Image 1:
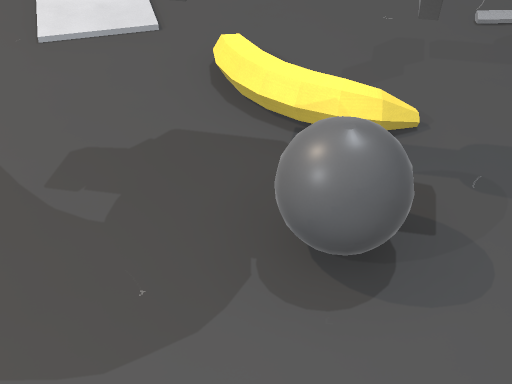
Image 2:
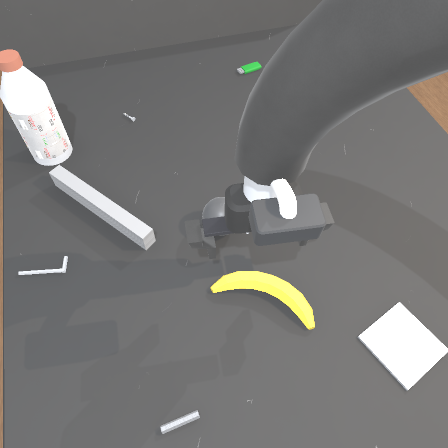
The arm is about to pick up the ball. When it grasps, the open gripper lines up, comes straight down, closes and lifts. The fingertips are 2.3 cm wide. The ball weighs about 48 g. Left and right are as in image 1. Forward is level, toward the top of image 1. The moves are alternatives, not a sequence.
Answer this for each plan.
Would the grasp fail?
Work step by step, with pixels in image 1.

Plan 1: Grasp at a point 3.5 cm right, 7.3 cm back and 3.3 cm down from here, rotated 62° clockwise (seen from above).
Open fingertips: (349, 92) and (467, 232)
Their height above the table: 3.7 cm
Way in: clear.
The fingers overlap it by 1.4 cm from their tips.
They meet a corner or a slope.
That's too steep for friction to hold.
Answer: Yes

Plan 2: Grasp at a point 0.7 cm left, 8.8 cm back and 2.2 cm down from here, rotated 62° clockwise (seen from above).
Open fingertips: (254, 85) and (347, 234)
Their height above the table: 4.8 cm
Way in: clear.
The fingers overlap it by 0.4 cm from their tips.
They meet a corner or a slope.
That's too steep for friction to hold.
Answer: Yes
